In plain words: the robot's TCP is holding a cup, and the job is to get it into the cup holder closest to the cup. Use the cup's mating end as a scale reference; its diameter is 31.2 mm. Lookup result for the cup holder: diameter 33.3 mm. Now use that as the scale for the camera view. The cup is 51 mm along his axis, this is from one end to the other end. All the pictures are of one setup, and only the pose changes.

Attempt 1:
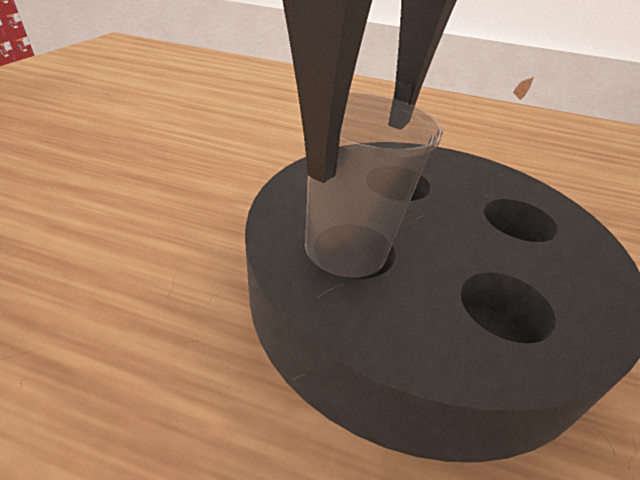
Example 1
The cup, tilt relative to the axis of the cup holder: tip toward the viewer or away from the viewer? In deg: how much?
1° toward

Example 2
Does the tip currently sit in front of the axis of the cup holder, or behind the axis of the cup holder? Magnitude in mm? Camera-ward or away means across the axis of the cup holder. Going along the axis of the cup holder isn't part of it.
8.2 mm in front

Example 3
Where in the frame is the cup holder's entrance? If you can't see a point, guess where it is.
[354, 249]

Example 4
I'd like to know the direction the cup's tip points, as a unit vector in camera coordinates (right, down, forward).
[-0.12, 0.75, 0.65]

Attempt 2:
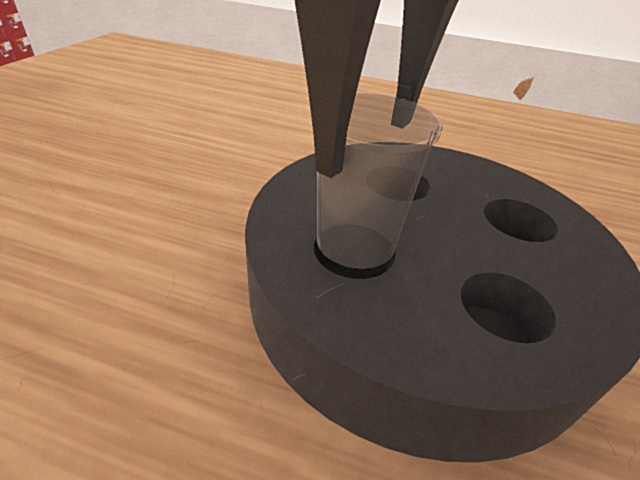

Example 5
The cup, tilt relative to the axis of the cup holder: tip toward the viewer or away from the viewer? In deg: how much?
0°

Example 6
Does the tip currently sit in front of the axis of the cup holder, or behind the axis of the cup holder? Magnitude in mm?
0.0 mm

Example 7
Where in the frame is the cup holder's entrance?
[354, 249]

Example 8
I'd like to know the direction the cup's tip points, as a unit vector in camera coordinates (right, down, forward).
[-0.07, 0.75, 0.66]

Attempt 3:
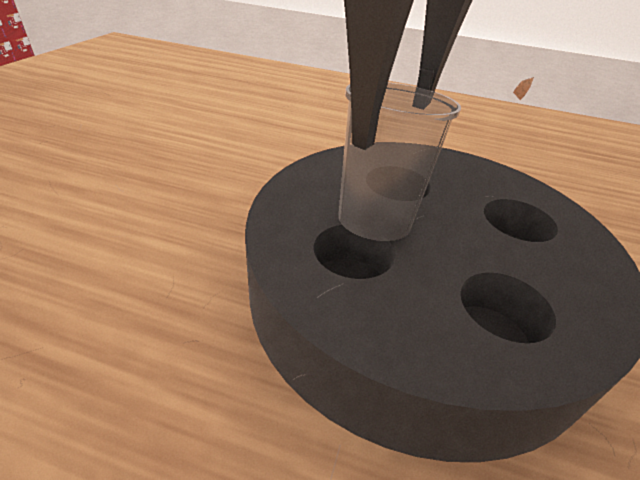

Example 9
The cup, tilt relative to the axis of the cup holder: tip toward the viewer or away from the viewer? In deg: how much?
6° toward

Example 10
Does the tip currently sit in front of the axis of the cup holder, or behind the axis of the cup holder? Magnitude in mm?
16.0 mm behind

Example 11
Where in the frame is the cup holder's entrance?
[354, 249]

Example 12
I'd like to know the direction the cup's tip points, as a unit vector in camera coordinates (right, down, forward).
[-0.12, 0.81, 0.57]

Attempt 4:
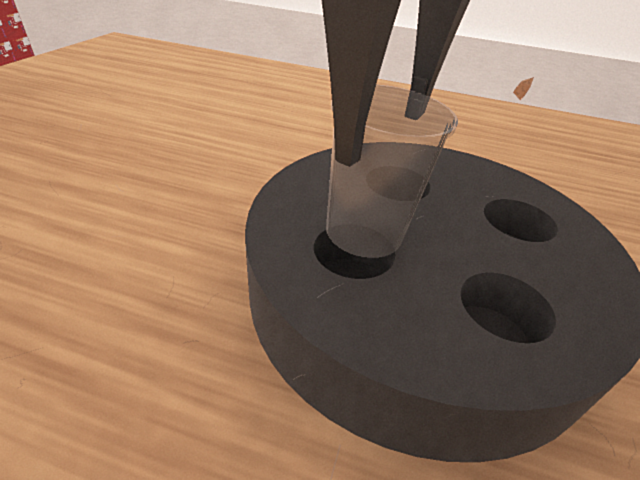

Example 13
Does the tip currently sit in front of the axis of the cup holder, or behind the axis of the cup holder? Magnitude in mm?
5.3 mm behind

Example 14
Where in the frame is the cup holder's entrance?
[354, 249]

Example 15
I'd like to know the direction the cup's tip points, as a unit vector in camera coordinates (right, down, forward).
[-0.12, 0.75, 0.66]

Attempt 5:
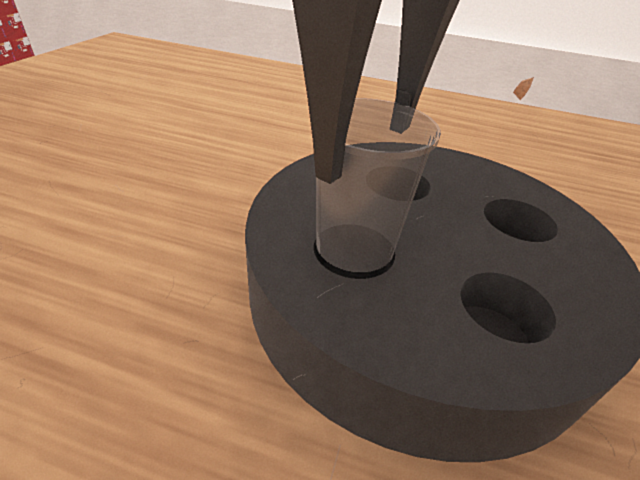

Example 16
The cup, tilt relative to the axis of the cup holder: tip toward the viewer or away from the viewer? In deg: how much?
0°

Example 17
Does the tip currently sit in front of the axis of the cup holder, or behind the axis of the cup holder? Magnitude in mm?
0.0 mm

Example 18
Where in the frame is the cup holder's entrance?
[354, 249]

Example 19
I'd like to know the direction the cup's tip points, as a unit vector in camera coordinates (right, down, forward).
[-0.07, 0.75, 0.66]

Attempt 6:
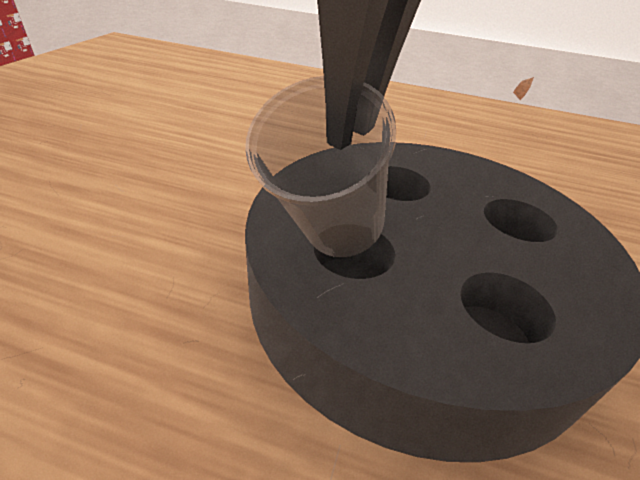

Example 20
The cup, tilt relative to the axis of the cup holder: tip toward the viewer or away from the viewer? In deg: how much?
28° away

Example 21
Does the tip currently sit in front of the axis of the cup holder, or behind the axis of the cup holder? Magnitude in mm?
0.4 mm behind

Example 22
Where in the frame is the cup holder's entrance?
[354, 249]

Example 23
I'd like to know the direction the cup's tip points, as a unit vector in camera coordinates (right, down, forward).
[0.18, 0.38, 0.91]

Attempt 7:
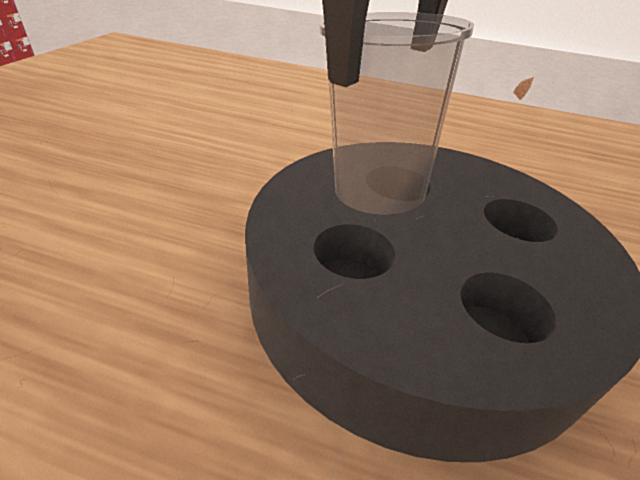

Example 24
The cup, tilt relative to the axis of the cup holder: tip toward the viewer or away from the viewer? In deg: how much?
2° toward

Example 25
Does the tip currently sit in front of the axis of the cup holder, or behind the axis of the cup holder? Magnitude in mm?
2.4 mm in front

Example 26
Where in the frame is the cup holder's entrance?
[354, 249]

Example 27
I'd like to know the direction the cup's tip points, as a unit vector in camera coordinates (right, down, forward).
[0.01, 0.79, 0.61]

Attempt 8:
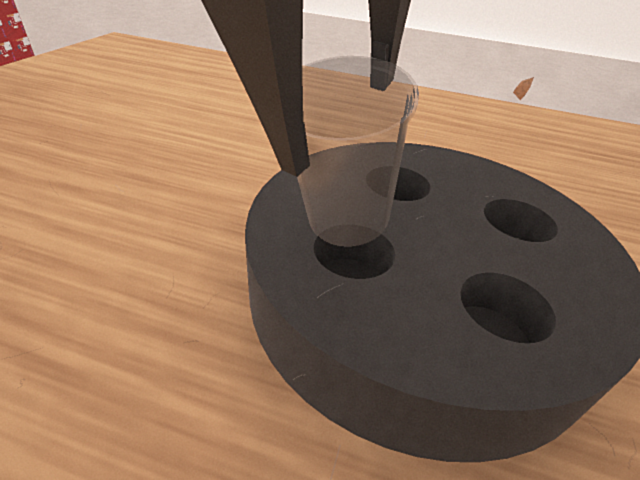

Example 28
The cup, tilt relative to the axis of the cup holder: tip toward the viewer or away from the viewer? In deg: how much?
14° away

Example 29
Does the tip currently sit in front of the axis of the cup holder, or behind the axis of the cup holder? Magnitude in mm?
2.3 mm behind

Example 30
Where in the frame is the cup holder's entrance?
[354, 249]

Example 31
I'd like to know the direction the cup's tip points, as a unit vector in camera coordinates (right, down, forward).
[0.08, 0.59, 0.80]
